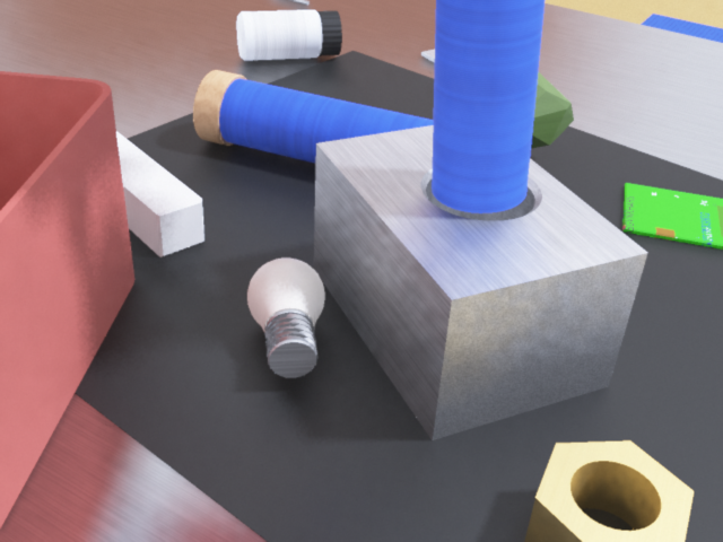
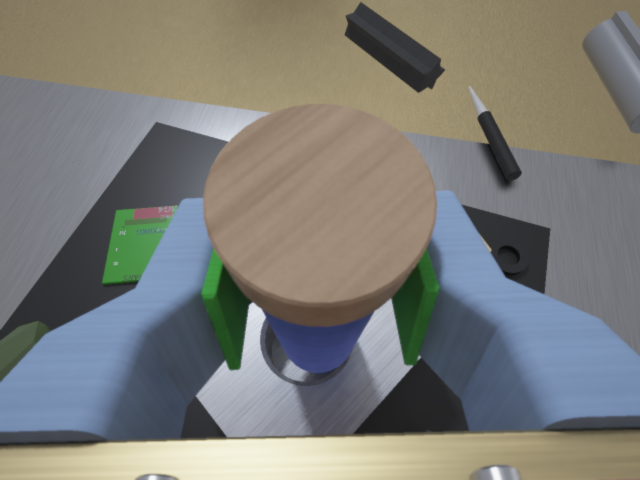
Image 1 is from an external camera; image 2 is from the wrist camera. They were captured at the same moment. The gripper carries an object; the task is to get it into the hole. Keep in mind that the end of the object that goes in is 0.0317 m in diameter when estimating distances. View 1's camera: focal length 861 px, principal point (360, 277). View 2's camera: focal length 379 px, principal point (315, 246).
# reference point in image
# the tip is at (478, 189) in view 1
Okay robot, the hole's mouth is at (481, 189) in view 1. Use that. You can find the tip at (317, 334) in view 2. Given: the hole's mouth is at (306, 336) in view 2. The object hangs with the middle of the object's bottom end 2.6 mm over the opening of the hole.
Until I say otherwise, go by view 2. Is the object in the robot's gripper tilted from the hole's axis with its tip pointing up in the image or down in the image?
up
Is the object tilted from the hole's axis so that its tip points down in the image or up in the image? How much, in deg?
4.3 degrees up
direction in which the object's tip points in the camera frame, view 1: [0.03, 0.82, 0.57]
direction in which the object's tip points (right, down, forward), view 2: [0.00, 0.40, 0.92]
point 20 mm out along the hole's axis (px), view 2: (304, 323)
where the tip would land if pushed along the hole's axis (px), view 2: (317, 336)
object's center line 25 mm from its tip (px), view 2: (317, 322)
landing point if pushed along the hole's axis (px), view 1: (477, 195)
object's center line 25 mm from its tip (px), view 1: (483, 120)
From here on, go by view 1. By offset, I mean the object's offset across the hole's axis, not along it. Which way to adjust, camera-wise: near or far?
Far.
